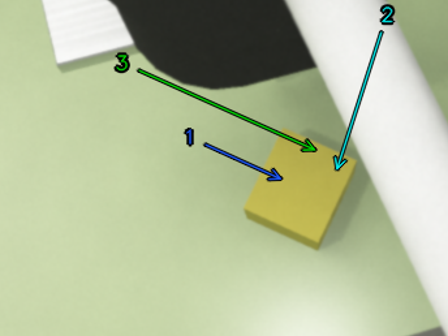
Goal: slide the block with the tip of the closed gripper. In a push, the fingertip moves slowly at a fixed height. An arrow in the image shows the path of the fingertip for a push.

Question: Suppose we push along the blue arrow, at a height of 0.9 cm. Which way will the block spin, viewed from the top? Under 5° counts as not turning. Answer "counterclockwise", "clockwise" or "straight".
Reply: straight
